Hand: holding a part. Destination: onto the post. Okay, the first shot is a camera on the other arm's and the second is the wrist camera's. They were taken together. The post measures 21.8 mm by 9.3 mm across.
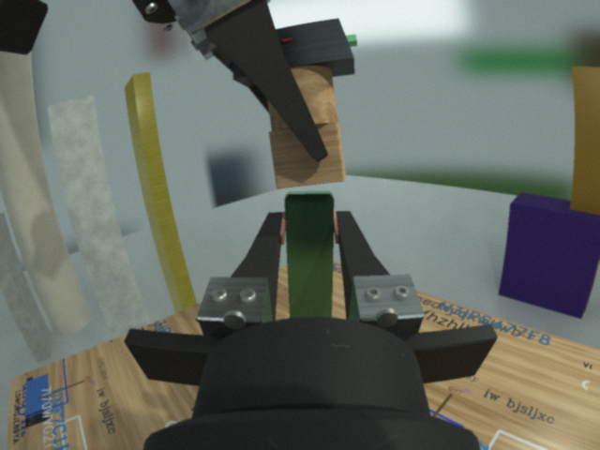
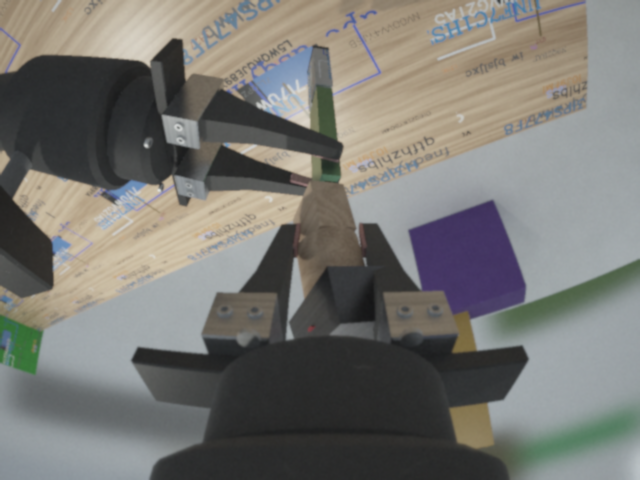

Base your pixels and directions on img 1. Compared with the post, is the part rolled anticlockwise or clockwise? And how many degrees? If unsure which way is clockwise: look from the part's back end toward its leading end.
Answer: 8° clockwise
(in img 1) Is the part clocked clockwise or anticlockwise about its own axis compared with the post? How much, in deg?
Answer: 8° clockwise
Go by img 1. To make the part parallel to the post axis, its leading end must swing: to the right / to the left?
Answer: left
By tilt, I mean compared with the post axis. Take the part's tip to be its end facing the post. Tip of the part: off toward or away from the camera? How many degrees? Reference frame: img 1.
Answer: Toward, 7°
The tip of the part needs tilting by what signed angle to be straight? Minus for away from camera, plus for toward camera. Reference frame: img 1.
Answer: -7°
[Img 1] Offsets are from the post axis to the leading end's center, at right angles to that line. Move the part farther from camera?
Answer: Yes
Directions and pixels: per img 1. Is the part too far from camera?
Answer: No
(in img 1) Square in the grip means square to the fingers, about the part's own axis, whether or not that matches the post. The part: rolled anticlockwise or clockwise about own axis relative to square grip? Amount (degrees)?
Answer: 21° clockwise
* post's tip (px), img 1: (309, 192)
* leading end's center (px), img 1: (312, 183)
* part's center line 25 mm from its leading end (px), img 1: (304, 126)
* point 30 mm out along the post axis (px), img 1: (307, 125)
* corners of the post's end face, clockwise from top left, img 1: (289, 191), (328, 190), (329, 193), (288, 194)
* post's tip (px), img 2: (326, 192)
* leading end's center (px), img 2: (317, 202)
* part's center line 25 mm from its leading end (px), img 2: (327, 247)
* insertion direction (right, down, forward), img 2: [-0.04, -0.88, 0.47]
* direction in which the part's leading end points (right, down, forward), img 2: [-0.18, -0.83, 0.53]
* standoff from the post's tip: 5.1 mm
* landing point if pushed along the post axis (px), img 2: (316, 193)
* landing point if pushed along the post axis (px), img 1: (312, 194)
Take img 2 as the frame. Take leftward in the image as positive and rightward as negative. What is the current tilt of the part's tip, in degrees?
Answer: 8°
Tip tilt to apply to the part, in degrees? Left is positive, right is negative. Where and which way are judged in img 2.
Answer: -8°
